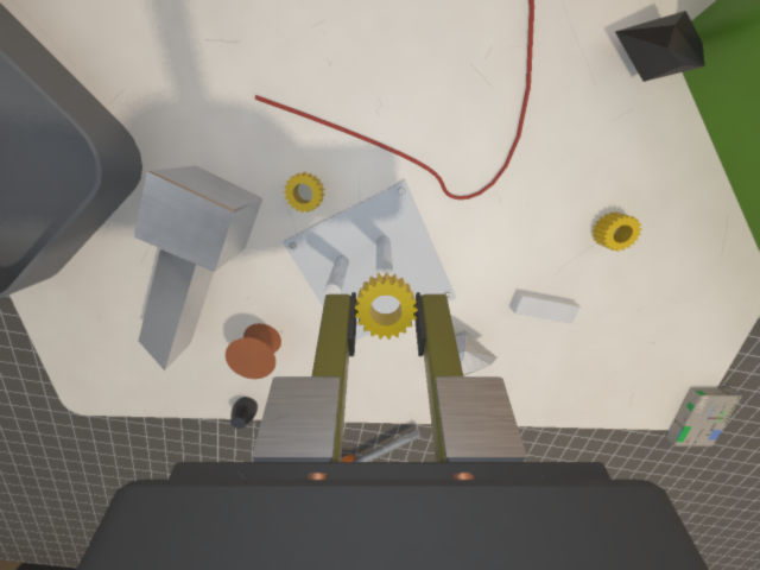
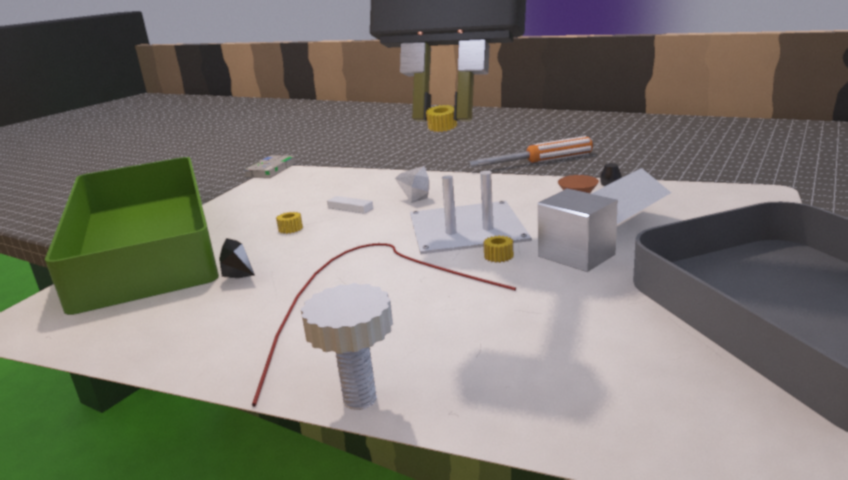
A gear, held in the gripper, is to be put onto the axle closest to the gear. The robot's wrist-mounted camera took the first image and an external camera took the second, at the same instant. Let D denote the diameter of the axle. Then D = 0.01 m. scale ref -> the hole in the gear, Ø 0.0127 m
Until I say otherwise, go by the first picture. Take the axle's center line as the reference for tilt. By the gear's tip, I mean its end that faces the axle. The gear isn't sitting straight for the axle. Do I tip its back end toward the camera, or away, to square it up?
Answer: Away
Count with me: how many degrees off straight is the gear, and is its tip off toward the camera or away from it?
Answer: 9 degrees, away from the camera.
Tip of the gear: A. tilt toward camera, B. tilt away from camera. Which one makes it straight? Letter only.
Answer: A
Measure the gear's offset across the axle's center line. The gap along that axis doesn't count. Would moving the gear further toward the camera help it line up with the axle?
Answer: No
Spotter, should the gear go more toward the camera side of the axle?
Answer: No
